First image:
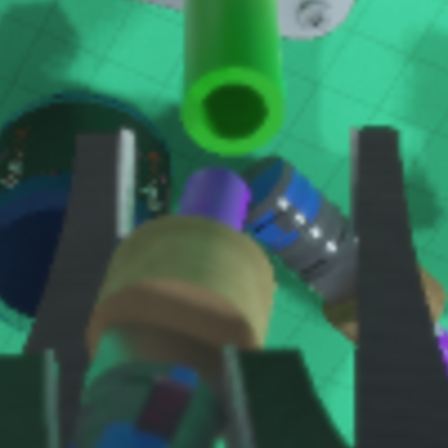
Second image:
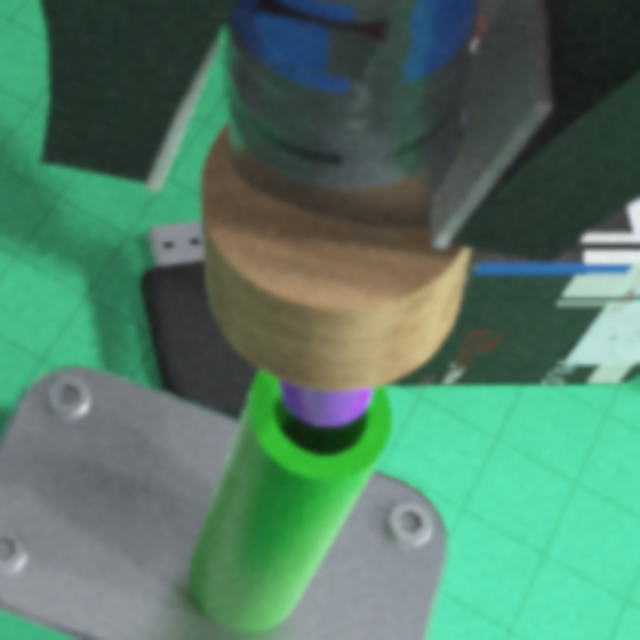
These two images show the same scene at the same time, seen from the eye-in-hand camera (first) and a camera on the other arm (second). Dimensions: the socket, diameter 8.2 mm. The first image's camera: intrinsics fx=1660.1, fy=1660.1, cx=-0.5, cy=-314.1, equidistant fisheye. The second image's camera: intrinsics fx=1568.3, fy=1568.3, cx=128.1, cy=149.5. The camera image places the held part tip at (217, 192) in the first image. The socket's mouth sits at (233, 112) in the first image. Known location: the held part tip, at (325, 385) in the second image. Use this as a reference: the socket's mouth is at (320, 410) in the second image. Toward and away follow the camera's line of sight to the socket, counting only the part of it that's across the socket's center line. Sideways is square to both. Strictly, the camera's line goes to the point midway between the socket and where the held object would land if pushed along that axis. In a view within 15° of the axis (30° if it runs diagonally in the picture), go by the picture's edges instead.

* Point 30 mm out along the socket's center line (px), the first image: (236, 267)
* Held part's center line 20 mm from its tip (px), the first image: (187, 298)
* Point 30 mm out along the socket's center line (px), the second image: (401, 236)
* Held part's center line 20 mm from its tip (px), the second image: (334, 253)
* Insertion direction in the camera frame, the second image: [-0.08, 0.54, 0.84]
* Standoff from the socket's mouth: 11.9 mm
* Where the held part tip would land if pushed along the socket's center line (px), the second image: (298, 444)
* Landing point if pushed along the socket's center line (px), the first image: (217, 134)

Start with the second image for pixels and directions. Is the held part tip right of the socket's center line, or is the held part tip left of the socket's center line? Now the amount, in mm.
0.5 mm left

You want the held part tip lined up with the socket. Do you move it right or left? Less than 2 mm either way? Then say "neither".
neither

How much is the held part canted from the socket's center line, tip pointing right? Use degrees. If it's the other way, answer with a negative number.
+9

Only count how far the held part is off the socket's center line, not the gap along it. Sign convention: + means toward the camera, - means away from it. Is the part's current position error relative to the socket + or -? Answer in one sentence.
The error is +.

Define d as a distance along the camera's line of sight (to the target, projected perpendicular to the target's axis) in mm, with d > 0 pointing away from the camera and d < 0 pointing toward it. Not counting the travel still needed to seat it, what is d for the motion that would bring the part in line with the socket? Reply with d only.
3.7
